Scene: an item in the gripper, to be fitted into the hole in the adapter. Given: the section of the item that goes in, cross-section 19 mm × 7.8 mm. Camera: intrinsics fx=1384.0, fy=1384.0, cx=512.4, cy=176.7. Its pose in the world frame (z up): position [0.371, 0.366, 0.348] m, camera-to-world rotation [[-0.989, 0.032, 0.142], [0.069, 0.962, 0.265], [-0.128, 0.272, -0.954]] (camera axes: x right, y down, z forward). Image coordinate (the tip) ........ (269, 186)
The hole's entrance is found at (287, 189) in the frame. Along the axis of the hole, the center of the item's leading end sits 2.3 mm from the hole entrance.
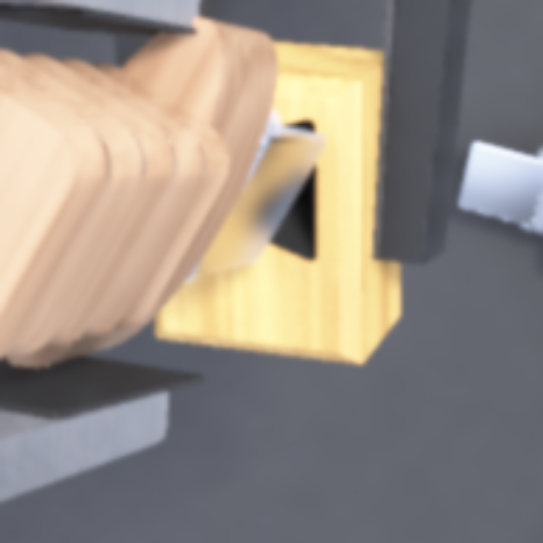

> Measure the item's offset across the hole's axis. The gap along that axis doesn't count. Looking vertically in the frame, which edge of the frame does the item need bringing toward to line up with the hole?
The bottom edge
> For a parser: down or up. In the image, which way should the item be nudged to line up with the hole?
down
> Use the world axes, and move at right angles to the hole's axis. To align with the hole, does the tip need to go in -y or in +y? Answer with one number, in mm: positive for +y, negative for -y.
1
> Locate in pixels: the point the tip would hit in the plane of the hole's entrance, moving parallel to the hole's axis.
(276, 181)
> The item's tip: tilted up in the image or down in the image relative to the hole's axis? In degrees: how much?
16 deg down
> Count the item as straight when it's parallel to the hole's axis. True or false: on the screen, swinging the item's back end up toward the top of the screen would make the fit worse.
True
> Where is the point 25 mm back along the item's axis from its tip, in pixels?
(188, 191)
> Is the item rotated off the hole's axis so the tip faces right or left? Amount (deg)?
2 deg left
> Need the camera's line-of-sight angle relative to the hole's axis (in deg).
28
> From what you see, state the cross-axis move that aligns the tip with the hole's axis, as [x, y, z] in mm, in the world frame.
[-1.4, 1.1, 0.1]
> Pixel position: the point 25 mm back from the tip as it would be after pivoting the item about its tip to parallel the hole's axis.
(182, 252)
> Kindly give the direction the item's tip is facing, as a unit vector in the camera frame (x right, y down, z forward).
[0.19, -0.02, 0.98]
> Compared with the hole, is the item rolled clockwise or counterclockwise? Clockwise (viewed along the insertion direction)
Clockwise
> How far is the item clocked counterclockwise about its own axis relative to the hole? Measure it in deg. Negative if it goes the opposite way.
-26
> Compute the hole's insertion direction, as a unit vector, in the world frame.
[-0.10, -0.02, -1.00]
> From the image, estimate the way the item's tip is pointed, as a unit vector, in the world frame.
[-0.05, 0.26, -0.96]
